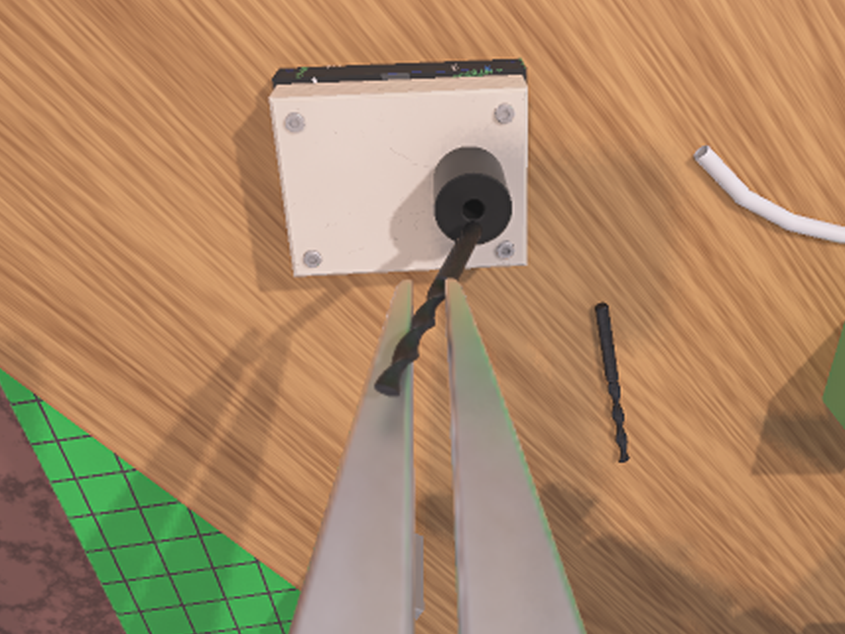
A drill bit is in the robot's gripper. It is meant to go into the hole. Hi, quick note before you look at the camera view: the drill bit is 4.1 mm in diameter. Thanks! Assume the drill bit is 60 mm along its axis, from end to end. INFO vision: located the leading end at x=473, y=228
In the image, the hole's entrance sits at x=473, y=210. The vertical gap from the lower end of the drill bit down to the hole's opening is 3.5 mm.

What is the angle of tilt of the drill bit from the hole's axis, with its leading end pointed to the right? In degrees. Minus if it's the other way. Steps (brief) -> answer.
Leading end at x=473, y=228
50 mm back along its center line: x=406, y=353
If it were straight, that would be at x=493, y=356
The difference has a component of 85.4 px to the left
At about 6.27 px/mm, that's 85.4 / 6.27 = 13.6 mm
Its rear end leans asin(13.6 / 50) = 16° that way, so its leading end points to the right
=> 16

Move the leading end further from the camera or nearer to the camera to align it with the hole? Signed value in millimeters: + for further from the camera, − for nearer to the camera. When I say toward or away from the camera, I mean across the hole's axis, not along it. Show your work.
Leading end at x=473, y=228, hole at x=473, y=210
Gap along the axis ≈ 3.5 mm
Pushed straight in, it lands at x=472, y=222
Its miss has a component of 11.3 px further from the camera
Scale that way ≈ 4.21 px/mm
Offset = 11.3 / 4.21 = 2.7 mm
=> -2.7

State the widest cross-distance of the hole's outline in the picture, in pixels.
22

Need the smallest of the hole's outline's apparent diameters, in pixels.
20

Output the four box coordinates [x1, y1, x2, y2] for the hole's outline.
[462, 200, 484, 220]

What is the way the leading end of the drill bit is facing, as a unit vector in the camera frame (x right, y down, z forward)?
[0.23, -0.44, 0.87]

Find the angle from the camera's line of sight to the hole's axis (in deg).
23
